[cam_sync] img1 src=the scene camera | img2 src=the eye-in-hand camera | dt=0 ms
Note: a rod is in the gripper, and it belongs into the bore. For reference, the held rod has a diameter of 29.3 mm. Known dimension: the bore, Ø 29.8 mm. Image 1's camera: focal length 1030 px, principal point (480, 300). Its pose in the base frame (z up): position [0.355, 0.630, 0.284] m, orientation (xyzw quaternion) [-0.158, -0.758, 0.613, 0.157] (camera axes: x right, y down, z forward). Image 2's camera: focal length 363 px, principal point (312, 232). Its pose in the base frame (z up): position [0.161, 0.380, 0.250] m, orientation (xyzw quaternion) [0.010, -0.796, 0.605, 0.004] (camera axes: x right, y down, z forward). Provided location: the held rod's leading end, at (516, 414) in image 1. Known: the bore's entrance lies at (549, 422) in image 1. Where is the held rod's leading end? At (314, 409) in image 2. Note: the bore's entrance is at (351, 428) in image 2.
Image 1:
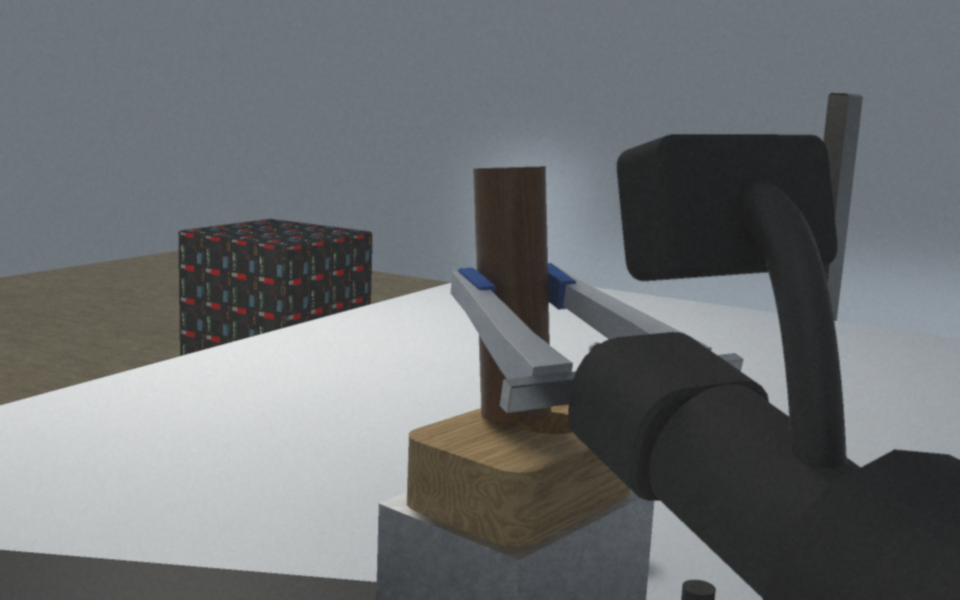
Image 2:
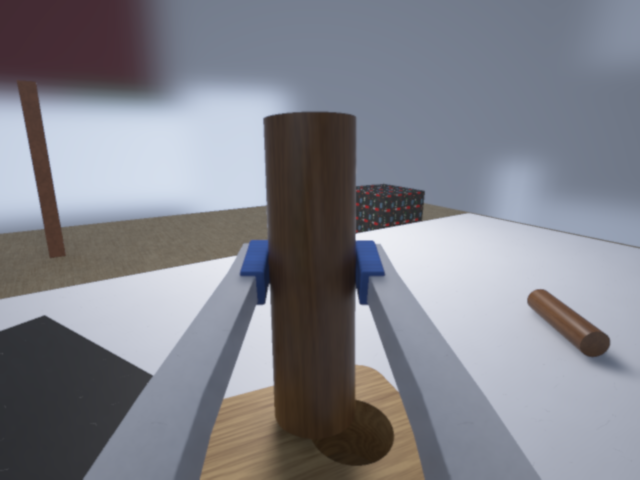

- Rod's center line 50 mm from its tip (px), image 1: (512, 295)
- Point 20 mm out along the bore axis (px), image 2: (354, 380)
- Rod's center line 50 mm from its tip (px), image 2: (312, 277)
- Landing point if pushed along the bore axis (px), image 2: (314, 416)
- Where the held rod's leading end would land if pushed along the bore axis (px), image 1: (515, 421)
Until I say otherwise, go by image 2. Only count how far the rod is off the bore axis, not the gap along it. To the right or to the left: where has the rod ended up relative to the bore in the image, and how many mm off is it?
To the left, 13 mm
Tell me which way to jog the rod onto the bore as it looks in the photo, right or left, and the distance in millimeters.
Right, 13 millimeters
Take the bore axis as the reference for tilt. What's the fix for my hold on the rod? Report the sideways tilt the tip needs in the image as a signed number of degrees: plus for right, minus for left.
-3°
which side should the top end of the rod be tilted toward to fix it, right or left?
right
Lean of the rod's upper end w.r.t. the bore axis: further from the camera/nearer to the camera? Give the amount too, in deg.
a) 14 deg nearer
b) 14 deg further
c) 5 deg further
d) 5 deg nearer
c
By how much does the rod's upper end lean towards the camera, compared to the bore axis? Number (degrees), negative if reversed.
-5
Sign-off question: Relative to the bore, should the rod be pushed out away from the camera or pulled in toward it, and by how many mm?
In toward the camera, 4 mm
